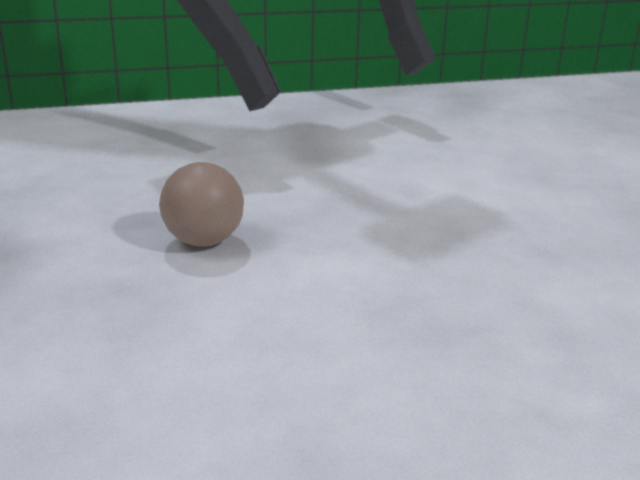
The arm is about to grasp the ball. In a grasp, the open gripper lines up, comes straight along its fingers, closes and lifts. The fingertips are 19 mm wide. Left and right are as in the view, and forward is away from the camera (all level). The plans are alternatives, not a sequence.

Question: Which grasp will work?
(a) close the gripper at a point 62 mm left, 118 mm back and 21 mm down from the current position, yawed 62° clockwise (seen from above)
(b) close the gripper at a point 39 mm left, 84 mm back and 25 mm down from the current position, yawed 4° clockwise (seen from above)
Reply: (a)
